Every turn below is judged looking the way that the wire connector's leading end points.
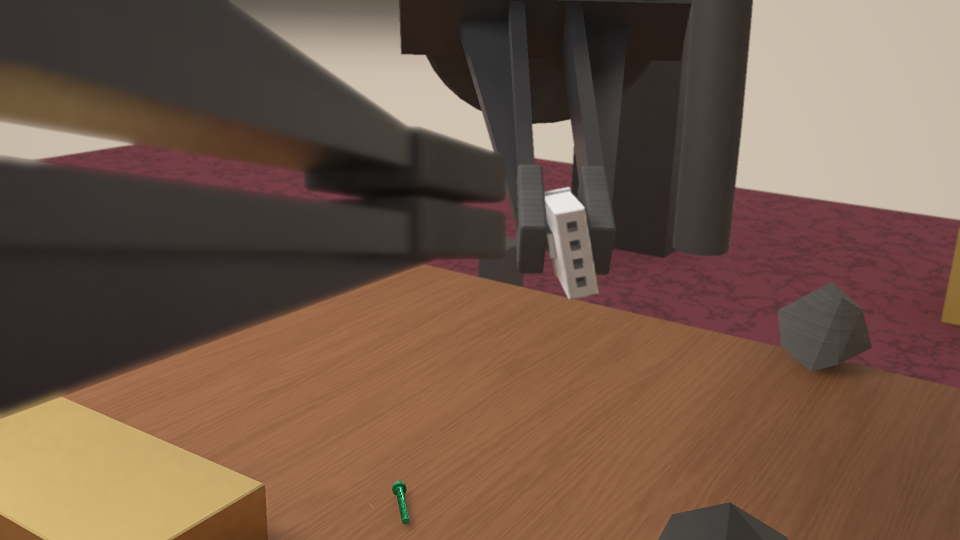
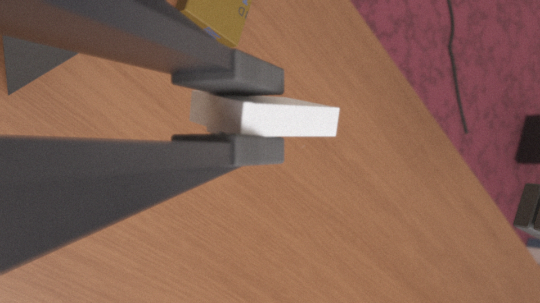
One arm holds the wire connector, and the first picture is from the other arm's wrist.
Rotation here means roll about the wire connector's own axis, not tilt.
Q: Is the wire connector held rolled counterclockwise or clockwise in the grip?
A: Clockwise
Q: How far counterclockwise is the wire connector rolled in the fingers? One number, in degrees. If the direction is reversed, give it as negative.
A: -12.0
